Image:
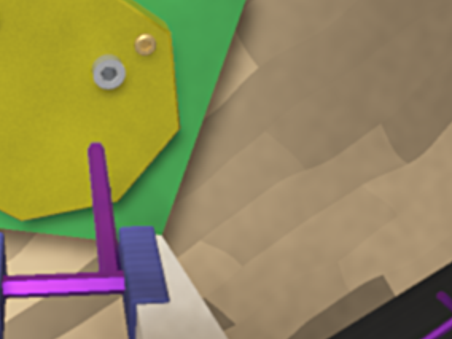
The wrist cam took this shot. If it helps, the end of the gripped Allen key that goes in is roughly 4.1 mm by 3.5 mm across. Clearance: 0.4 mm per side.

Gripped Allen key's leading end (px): [95, 148]
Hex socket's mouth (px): [109, 74]
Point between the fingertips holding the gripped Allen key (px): [62, 251]
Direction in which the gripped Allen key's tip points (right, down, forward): [-0.03, -0.47, 0.88]
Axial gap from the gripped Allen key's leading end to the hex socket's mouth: 44.5 mm
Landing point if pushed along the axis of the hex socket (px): [74, 67]
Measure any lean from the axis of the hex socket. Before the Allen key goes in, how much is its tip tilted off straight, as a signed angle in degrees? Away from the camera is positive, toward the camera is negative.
+6°
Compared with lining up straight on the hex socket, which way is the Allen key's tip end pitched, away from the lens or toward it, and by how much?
Away from the lens, 6°
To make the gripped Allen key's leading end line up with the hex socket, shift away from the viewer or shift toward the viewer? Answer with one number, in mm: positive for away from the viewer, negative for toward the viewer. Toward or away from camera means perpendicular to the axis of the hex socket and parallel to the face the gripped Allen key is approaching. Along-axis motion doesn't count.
5.4
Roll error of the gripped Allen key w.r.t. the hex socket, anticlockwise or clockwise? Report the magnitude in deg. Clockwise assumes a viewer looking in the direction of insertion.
Can't tell exactly from this view: probably between 2° anticlockwise and 31° anticlockwise. A closer look or another angle would help.
